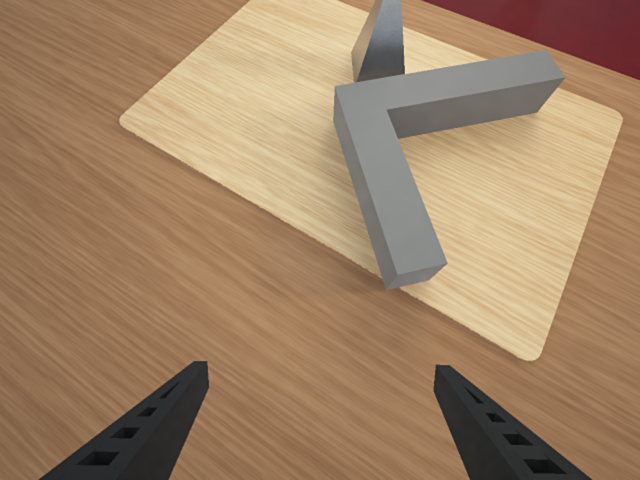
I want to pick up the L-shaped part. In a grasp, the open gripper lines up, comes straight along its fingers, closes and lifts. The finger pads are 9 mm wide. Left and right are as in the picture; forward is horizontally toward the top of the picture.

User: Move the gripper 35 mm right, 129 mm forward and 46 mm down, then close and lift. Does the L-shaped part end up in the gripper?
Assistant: No.
